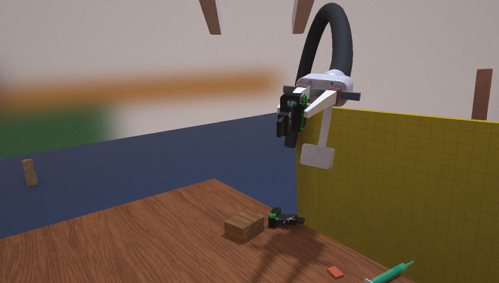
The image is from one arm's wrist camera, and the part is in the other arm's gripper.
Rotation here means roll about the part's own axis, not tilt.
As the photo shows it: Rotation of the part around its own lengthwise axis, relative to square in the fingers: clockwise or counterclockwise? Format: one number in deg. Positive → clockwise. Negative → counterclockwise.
0
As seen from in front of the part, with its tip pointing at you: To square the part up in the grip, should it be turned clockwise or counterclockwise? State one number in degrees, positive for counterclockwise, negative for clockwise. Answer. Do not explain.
0
